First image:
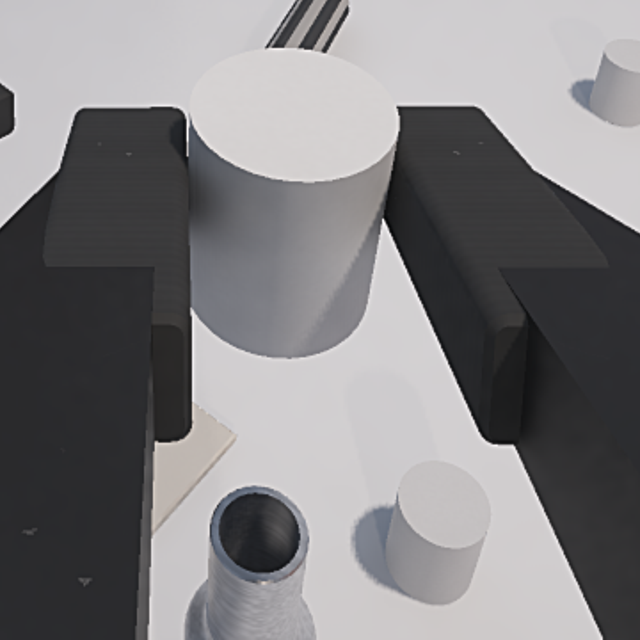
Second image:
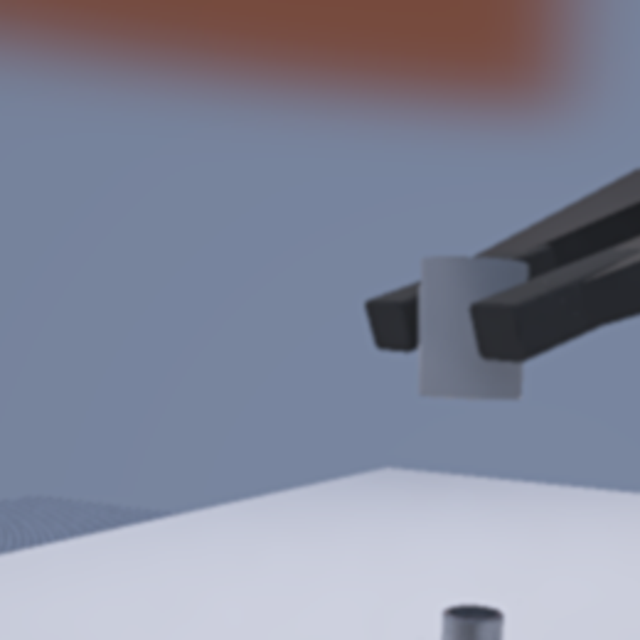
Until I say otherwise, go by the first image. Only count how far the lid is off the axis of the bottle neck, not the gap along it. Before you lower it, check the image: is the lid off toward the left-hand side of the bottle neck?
Yes
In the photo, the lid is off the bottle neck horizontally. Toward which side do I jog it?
The right side
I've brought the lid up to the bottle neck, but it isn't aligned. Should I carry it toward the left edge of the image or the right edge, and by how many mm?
The right edge, 1 mm
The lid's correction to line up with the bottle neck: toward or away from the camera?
Toward
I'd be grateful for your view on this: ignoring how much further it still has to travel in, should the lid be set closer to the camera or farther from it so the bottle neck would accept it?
closer
